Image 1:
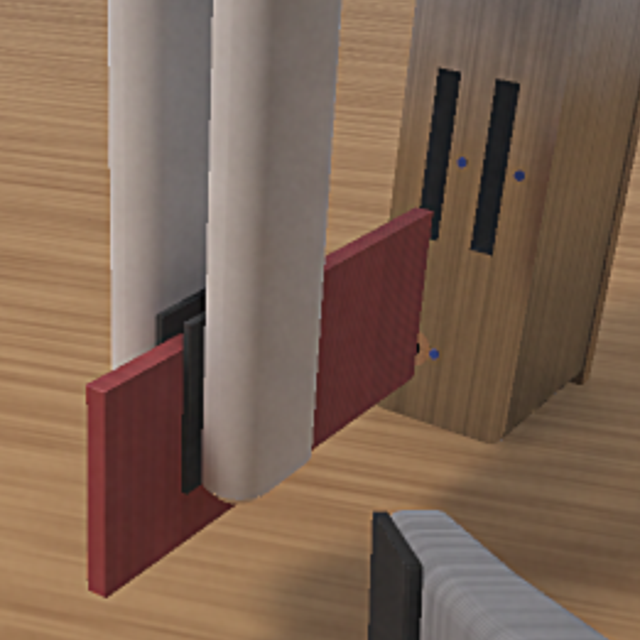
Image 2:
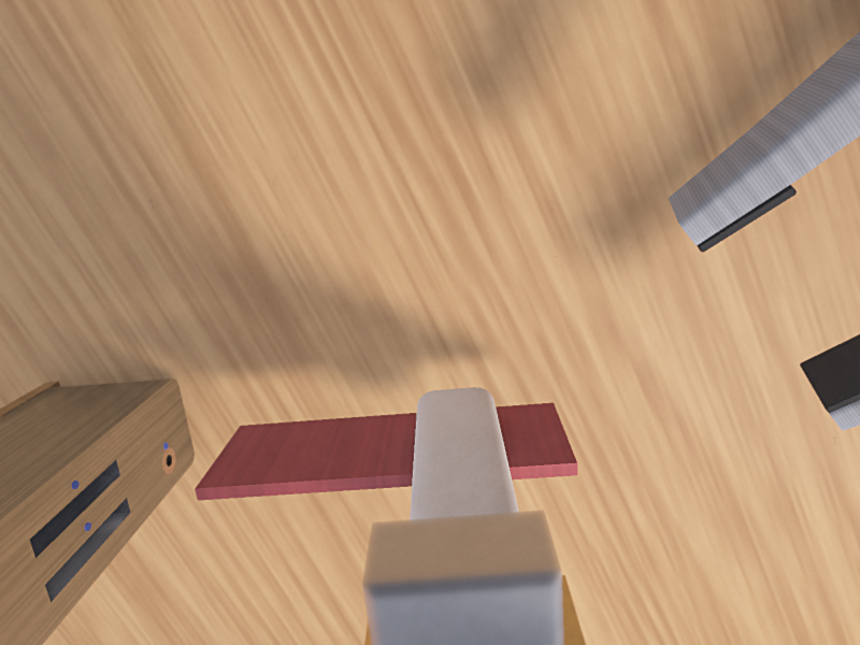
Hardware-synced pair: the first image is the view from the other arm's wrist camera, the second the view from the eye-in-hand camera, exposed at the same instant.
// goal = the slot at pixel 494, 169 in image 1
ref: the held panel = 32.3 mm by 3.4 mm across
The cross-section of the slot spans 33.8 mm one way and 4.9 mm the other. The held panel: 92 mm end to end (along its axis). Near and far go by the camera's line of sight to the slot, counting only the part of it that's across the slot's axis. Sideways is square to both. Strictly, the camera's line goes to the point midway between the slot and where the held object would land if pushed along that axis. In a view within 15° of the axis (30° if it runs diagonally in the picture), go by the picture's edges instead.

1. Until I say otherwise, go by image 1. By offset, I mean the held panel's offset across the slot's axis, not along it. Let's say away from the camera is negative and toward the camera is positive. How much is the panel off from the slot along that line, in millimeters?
-10.3 mm

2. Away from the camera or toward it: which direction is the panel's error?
Away from the camera.

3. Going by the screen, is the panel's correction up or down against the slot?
The correction is up on the screen.

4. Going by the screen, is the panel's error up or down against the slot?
The error is down on the screen.

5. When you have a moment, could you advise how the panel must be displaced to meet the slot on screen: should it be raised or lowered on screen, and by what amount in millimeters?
Raised, 13.0 mm
